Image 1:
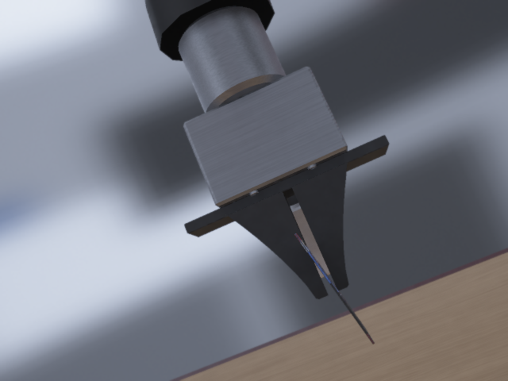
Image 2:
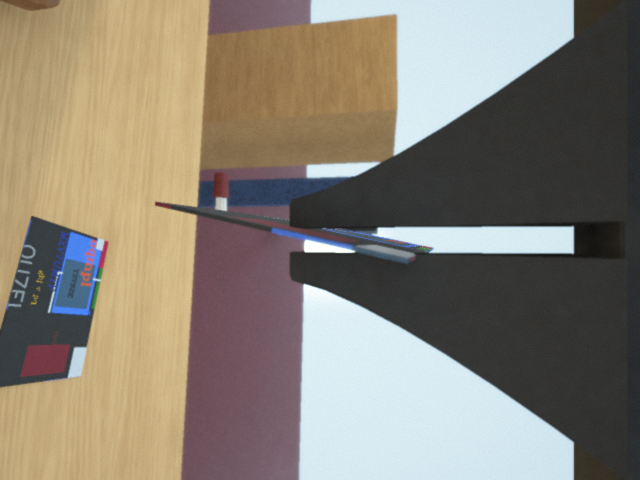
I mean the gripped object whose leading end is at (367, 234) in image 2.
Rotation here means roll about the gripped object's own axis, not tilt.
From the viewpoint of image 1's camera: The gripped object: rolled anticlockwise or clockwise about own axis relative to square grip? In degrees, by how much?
12° anticlockwise
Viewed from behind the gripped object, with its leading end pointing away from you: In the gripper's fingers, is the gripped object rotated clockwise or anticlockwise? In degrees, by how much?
12° clockwise
